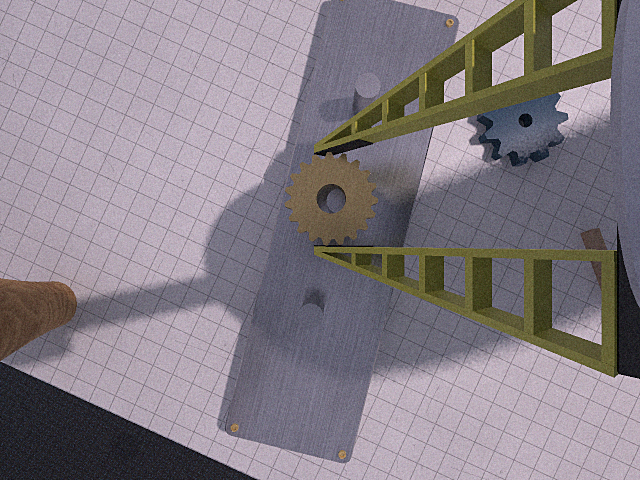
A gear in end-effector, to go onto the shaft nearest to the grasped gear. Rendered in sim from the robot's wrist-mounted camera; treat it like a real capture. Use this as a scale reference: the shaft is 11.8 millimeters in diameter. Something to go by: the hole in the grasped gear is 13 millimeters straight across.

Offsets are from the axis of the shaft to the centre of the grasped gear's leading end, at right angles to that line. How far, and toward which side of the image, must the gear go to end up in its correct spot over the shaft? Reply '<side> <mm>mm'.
right 3.7mm
